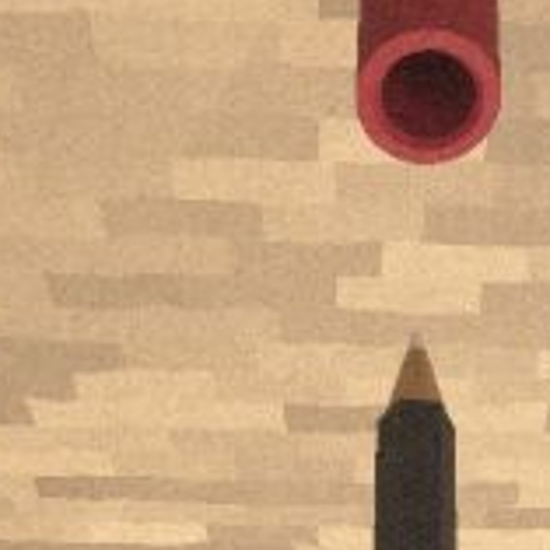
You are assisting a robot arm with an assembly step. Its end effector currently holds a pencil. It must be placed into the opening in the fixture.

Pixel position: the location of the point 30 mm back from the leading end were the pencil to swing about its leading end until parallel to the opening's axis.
(415, 512)
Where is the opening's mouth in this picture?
(428, 100)
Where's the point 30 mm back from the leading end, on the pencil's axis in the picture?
(415, 512)
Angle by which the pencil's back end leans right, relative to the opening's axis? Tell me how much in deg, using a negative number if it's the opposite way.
0
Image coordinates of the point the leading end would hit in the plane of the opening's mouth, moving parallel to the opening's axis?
(417, 179)
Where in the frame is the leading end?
(416, 334)
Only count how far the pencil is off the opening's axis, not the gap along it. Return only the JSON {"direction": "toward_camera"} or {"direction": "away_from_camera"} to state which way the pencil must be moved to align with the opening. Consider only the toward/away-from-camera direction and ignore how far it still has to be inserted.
{"direction": "toward_camera"}
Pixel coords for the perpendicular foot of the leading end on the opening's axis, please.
(428, 259)
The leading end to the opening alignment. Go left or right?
Right
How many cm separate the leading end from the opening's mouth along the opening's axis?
3.04 cm
